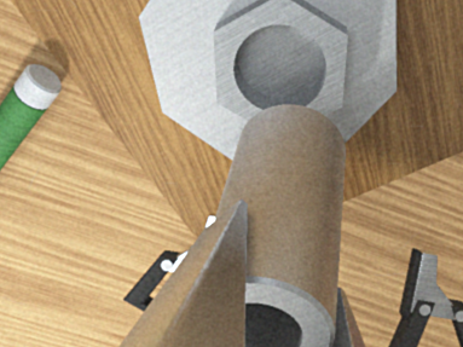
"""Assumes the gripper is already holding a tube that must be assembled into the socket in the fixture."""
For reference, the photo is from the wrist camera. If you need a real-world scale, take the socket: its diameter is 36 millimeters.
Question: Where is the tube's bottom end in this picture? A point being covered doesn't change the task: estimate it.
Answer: (291, 152)

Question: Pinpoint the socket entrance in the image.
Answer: (279, 70)

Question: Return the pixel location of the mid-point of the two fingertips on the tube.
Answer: (276, 258)

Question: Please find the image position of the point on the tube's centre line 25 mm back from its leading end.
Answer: (283, 198)

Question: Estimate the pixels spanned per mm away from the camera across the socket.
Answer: 2.5

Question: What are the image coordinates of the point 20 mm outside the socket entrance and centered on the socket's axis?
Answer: (277, 92)

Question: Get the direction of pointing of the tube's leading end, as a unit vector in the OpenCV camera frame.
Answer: [0.12, -0.64, 0.76]

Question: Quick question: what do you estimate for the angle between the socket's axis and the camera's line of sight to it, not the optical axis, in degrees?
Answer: 22°

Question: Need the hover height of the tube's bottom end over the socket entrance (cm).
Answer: 4.81 cm

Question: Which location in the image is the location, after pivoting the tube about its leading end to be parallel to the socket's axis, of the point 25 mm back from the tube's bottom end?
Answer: (289, 193)

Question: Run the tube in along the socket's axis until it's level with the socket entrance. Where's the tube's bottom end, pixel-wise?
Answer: (295, 91)

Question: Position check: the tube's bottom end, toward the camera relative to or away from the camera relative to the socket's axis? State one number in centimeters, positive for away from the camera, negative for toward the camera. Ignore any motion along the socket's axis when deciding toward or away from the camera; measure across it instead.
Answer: +0.81

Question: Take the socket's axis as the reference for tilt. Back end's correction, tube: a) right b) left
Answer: a

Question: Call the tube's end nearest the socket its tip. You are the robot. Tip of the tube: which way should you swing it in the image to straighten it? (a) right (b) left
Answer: b

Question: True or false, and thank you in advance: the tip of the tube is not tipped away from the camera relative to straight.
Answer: True

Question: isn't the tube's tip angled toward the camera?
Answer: yes
